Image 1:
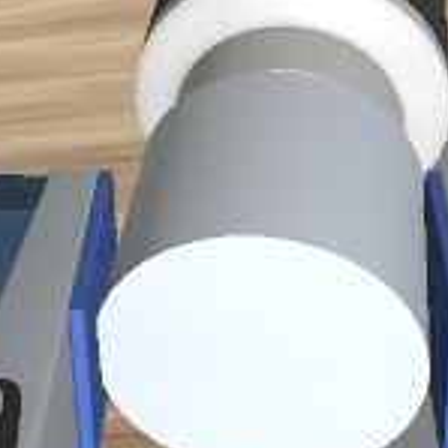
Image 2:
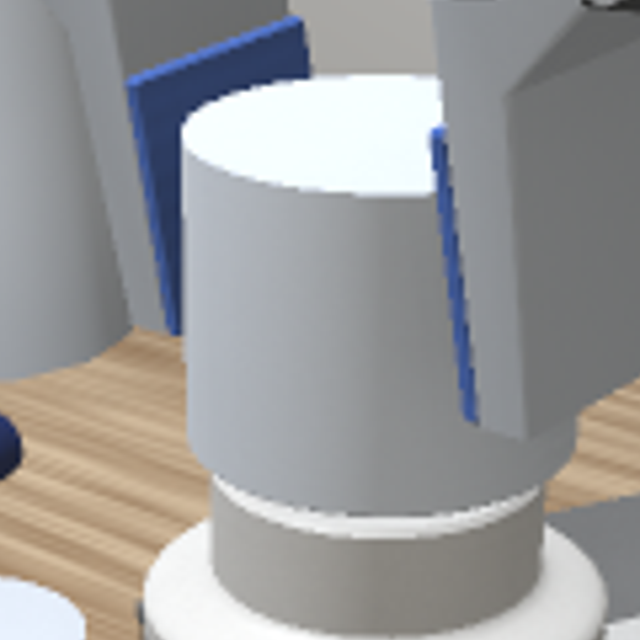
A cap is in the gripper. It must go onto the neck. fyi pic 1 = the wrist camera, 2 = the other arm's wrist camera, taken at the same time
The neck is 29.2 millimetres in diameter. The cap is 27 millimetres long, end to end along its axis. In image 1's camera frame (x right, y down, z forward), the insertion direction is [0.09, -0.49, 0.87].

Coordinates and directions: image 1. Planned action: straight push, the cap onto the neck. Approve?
Yes. It's lined up and straight, so push it straight on.
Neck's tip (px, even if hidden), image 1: (283, 171)
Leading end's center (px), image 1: (281, 185)
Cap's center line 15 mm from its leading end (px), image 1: (270, 276)
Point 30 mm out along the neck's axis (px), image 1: (259, 366)
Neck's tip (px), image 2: (379, 456)
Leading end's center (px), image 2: (382, 433)
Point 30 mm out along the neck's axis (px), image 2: (383, 122)
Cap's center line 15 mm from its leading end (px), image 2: (384, 269)
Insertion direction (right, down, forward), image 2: [0.05, 0.94, 0.34]
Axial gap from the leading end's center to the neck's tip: 2.2 mm
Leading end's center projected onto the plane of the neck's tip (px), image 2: (381, 455)
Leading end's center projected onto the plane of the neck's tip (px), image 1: (283, 173)
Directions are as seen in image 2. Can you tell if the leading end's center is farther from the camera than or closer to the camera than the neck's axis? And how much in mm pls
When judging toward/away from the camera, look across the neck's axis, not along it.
0.2 mm farther
